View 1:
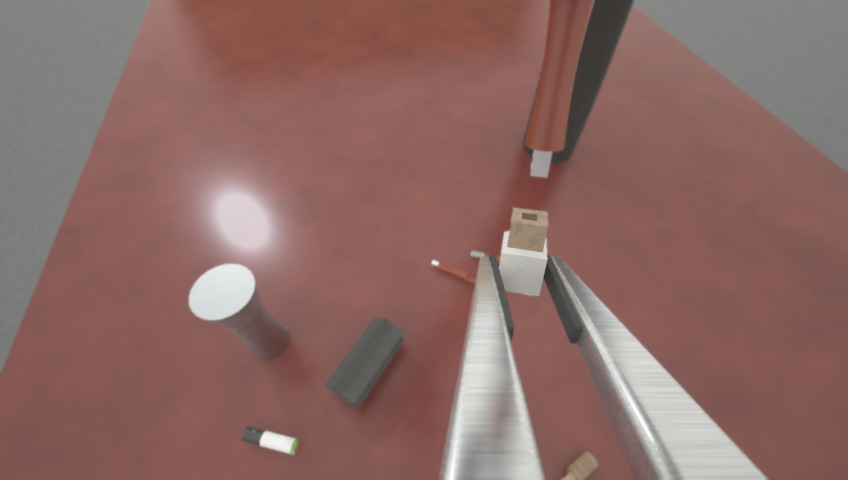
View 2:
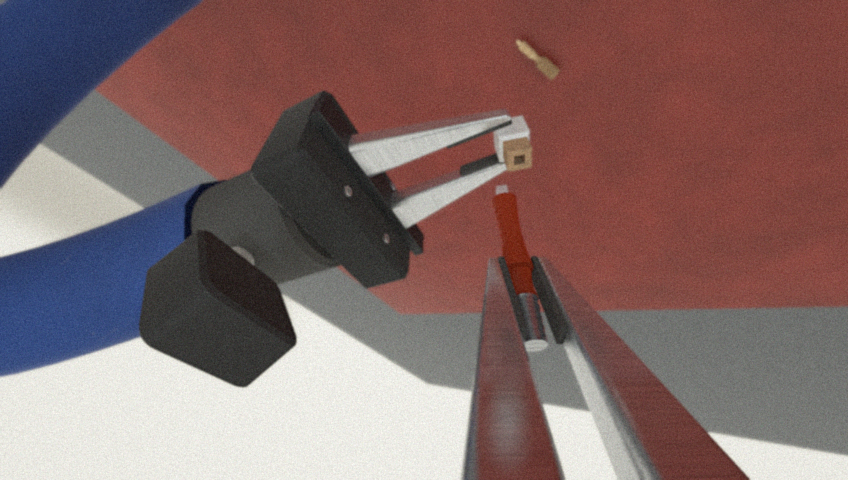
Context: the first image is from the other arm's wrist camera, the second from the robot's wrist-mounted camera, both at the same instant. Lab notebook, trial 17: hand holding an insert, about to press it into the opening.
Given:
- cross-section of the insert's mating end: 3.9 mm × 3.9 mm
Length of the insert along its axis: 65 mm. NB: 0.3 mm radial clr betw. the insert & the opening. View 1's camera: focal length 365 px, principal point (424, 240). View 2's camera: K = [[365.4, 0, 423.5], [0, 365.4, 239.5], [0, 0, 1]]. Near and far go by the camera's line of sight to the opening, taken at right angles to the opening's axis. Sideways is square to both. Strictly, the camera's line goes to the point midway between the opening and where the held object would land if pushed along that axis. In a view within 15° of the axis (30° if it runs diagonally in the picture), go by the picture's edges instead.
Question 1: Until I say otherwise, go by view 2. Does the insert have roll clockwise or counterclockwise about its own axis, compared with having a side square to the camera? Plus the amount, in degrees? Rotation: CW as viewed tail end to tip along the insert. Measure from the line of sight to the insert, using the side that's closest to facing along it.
Hard to tell from this view: probably between 32 degrees clockwise and 0 degrees. A closer look or another angle would help.
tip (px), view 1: (538, 173)
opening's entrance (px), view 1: (529, 216)
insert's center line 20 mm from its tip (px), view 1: (555, 85)
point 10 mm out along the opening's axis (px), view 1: (535, 184)
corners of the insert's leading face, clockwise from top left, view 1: (530, 169), (547, 171), (547, 177), (530, 175)
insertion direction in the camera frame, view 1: [-0.02, 0.86, 0.50]
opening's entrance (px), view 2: (519, 159)
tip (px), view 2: (501, 189)
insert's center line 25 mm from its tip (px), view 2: (511, 236)
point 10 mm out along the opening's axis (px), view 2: (525, 174)
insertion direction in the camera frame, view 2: [-0.05, -0.73, 0.69]
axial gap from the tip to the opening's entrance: 16.7 mm
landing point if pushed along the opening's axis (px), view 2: (493, 163)
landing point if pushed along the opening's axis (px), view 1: (527, 233)
